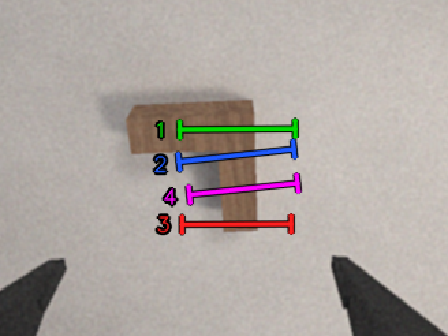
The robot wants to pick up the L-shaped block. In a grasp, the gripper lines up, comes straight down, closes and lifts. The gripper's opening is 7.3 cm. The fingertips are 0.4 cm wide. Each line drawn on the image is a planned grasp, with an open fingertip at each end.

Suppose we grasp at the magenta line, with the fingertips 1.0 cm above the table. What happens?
It's held firmly, and lifts cleanly.
